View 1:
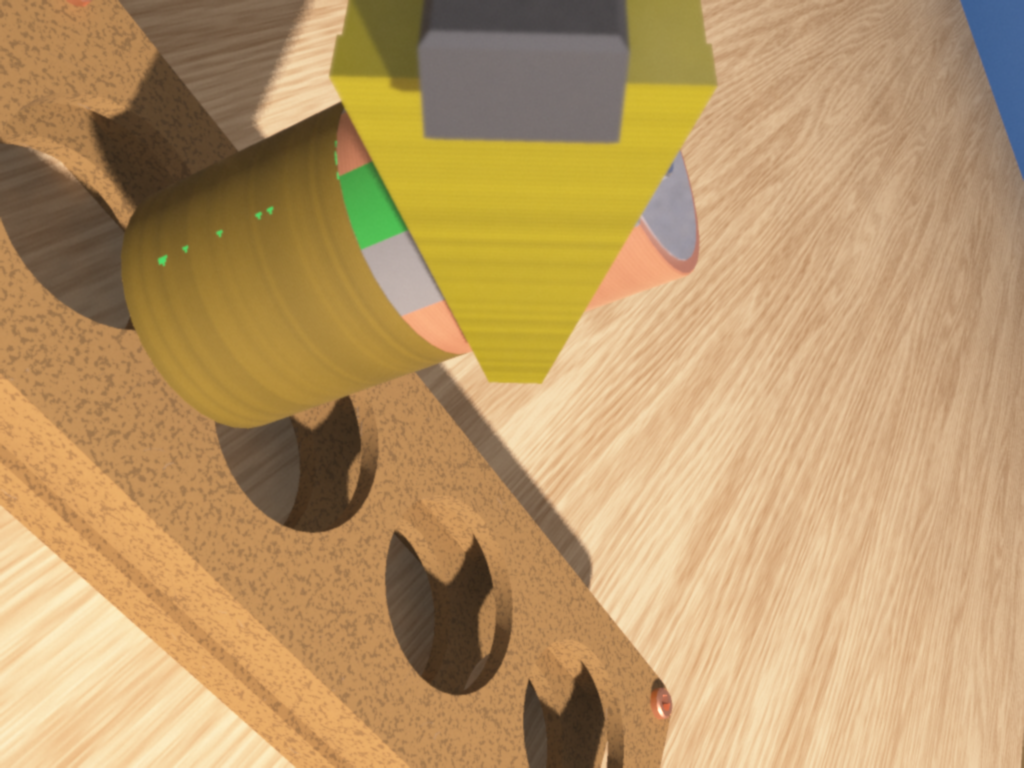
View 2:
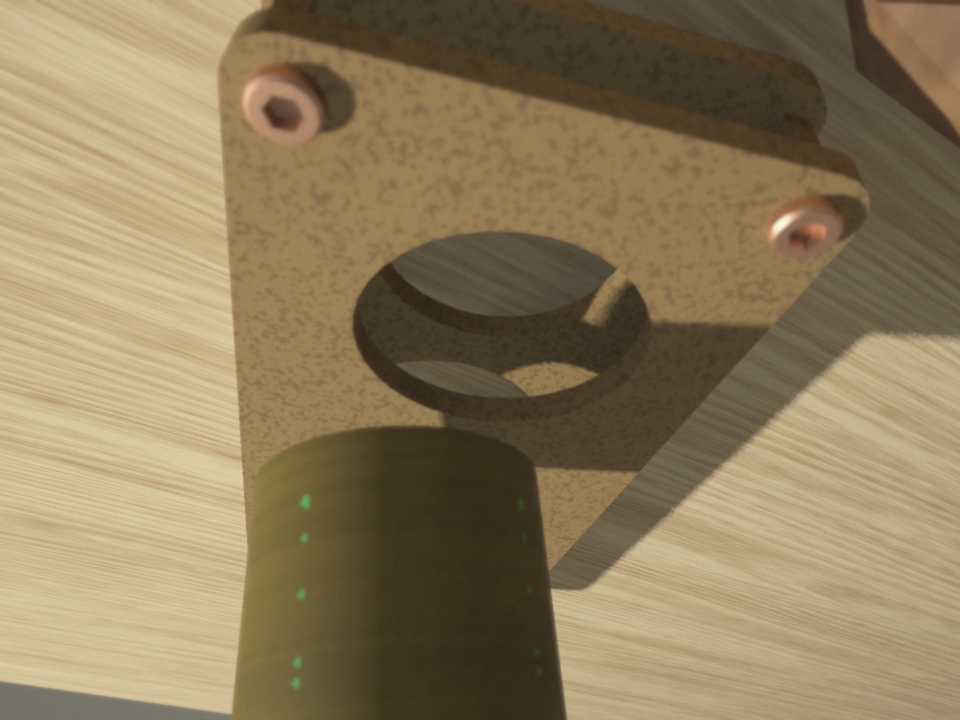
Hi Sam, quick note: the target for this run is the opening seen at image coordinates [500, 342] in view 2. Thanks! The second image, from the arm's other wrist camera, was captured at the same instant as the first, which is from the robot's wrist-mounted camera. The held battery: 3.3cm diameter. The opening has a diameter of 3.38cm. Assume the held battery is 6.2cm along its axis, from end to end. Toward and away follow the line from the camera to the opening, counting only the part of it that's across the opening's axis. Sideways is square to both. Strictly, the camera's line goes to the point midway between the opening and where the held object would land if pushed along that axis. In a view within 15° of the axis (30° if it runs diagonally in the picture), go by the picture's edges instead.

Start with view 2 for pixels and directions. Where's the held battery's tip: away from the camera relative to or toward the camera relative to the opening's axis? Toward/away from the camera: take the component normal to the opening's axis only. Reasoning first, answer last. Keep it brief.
View 2: leading end at (399, 484), opening at (500, 342)
View 1: leading end at (217, 308), opening at (113, 210)
Let g be the gap along the axis, d the offset away from view 2's camera, and s the offset to the right in view 2
s ≈ -10.5 mm
In view 2 it looks 17.4 mm out along the axis: 0.78 g + 0.63 d + 0.05 s = 17.4
In view 1 it looks 17.0 mm across the axis (down is positive): 0.93 d - 0.36 s = 17.0
Solving: g = 11.5 mm, d = 14.2 mm
Final answer: Away
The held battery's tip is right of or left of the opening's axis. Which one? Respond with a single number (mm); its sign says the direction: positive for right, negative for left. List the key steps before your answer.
Leading end at (399, 484), opening at (500, 342)
Gap along the axis ≈ 11.7 mm
Pushed straight in, it lands at (409, 403)
Its miss has a component of 85.6 px left
Scale that way ≈ 8.19 px/mm
Offset = 85.6 / 8.19 = 10.5 mm
Final answer: -10.5
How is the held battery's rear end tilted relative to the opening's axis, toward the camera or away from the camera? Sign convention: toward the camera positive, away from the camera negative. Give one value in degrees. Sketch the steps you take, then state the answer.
If it were straight, the held battery would be seen about 63° from end-on
It's seen about 68° from end-on
Its rear end leans 68 - 63 = 5° away from the camera, so its leading end points toward the camera
Final answer: -5
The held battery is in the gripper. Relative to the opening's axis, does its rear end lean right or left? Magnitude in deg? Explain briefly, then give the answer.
Leading end at (399, 484)
20 mm back along its center line: (401, 664)
If it were straight, that would be at (376, 660)
The difference has a component of 24.1 px right
At about 9.67 px/mm, that's 24.1 / 9.67 = 2.5 mm
Its rear end leans asin(2.5 / 20) = 7° that way, so its leading end points left
Final answer: 7° right
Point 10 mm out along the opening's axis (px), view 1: (159, 185)
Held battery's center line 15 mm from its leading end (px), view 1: (307, 270)
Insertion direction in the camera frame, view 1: [-0.80, 0.25, 0.55]
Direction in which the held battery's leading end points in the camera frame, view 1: [-0.86, 0.29, 0.41]
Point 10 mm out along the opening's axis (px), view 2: (498, 416)
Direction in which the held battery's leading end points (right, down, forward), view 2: [-0.08, -0.85, 0.52]
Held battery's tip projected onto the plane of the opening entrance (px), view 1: (161, 332)
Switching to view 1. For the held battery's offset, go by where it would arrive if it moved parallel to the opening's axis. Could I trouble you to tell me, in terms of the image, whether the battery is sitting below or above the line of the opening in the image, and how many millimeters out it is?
Below, 17.3 mm
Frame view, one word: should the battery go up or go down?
up
